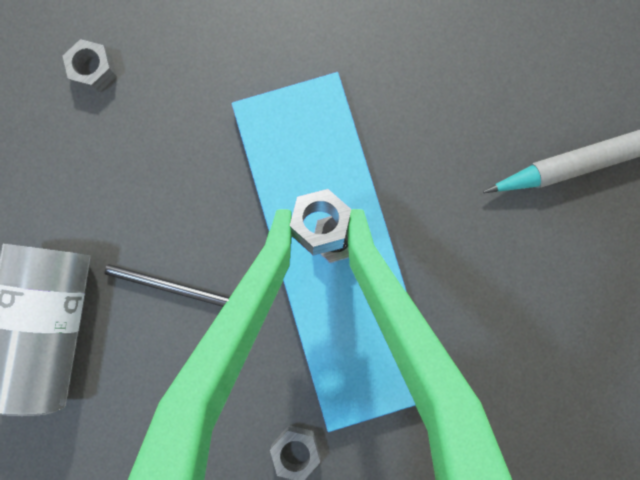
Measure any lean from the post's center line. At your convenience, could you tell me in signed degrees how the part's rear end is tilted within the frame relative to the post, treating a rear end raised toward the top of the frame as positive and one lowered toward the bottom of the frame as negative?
+16°
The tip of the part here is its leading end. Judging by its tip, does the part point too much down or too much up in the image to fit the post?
down
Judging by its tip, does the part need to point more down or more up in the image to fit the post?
up
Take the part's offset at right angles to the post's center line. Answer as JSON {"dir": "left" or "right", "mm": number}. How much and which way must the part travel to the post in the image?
{"dir": "right", "mm": 6}
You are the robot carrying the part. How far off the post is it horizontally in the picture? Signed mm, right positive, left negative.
-6 mm
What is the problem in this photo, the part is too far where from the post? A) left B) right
A
